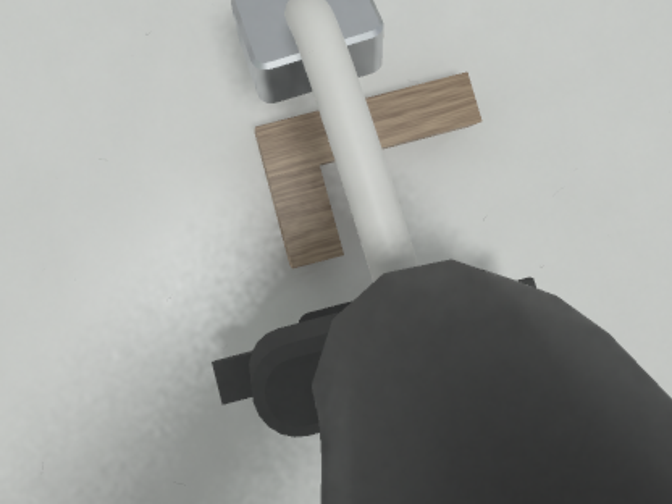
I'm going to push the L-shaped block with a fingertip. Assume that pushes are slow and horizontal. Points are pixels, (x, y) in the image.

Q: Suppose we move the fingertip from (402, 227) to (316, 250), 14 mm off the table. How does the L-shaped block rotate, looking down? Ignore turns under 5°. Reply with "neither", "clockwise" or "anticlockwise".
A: clockwise
